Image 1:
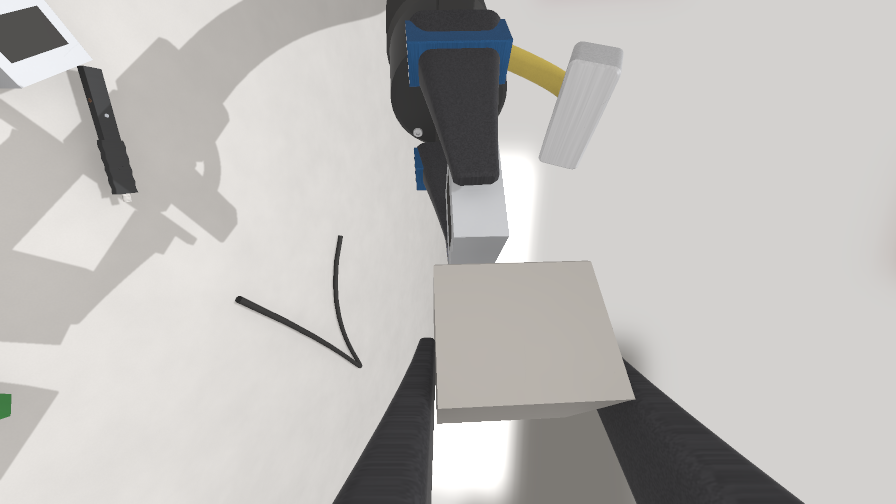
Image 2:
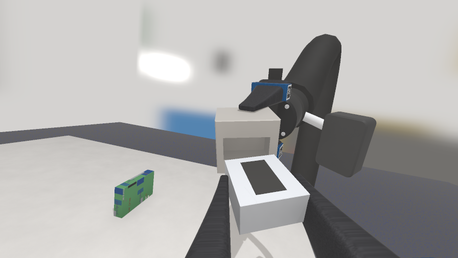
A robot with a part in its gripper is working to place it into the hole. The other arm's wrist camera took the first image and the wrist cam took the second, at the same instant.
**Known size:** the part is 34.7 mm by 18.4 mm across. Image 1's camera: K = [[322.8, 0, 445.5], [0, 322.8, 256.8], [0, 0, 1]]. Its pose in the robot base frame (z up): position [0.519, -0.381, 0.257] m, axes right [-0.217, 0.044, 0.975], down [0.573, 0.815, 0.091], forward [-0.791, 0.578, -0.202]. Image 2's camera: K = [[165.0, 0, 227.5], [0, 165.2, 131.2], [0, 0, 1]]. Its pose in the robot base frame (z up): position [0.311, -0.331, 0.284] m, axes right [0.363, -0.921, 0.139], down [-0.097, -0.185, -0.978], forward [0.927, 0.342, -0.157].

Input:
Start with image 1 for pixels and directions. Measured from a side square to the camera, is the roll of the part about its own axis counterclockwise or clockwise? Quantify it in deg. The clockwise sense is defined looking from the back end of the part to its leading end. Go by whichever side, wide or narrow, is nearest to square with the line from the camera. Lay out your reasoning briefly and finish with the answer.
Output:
Across its leading end, its midline runs from (451,256) to (499,255)
Square to the camera, that would run from (451,257) to (499,253)
So it's rolled about 9° counterclockwise
=> counterclockwise, 9 degrees
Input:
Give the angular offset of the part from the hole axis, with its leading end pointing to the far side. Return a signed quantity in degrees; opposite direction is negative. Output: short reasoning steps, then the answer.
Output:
Leading end at (475,255)
30 mm back along its center line: (470,187)
If it were straight, that would be at (468,195)
The difference has a component of 8.5 px to the near side
At about 1.63 px/mm, that's 8.5 / 1.63 = 5.2 mm
Its back end leans asin(5.2 / 30) = 10° that way, so its leading end points to the far side
=> +10
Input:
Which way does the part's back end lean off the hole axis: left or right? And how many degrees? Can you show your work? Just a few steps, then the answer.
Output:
Leading end at (475,255)
30 mm back along its center line: (470,187)
If it were straight, that would be at (468,195)
The difference has a component of 2.6 px right
At about 2.4 px/mm, that's 2.6 / 2.4 = 1.1 mm
Its back end leans asin(1.1 / 30) = 2° that way, so its leading end points left
=> right, 2 degrees
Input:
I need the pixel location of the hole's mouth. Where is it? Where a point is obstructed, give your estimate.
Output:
(497,296)
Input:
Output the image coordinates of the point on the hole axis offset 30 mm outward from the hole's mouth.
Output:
(487,227)
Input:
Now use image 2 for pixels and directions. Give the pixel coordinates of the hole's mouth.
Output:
(246,148)
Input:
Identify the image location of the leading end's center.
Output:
(249,168)
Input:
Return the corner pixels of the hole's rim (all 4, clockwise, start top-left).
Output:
(223,138), (270,137), (268,159), (223,160)
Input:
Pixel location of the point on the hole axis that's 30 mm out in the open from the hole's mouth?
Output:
(252,172)
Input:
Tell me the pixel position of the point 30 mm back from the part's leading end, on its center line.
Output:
(267,201)
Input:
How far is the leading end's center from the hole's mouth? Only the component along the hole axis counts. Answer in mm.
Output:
16.8 mm
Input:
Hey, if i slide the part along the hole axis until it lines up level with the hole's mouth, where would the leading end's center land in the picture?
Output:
(246,156)
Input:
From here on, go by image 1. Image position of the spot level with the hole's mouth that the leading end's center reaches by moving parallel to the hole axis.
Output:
(479,296)
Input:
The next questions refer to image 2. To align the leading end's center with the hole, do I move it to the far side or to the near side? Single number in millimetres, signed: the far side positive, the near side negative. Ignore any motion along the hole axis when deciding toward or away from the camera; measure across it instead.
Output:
-6.2
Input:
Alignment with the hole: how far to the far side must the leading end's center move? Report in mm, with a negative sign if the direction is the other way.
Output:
-6.2
